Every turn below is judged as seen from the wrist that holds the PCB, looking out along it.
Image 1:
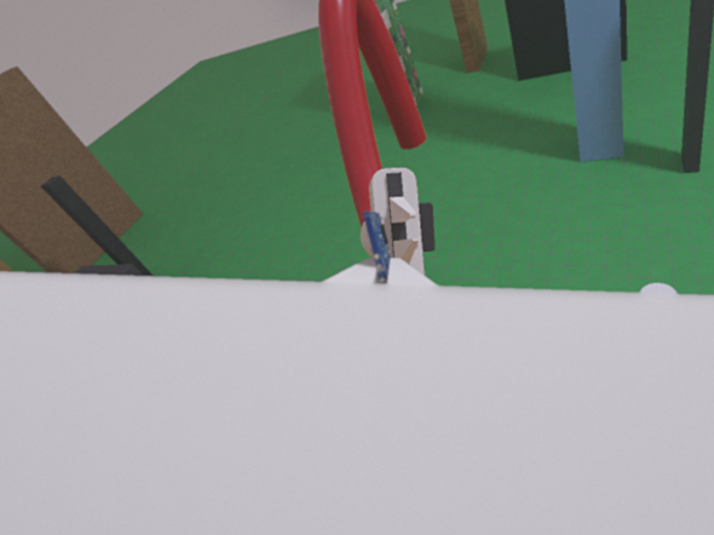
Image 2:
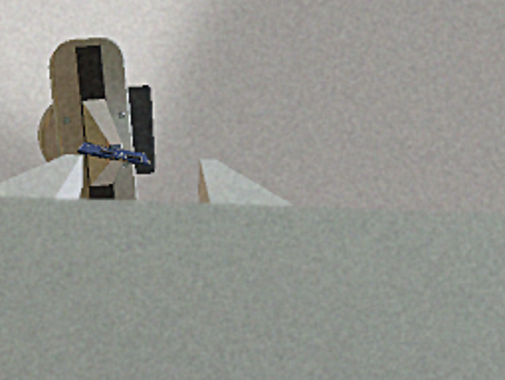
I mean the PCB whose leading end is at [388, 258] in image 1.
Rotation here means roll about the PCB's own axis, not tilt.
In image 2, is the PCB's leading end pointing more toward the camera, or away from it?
toward
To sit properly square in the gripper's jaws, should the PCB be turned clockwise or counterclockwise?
clockwise
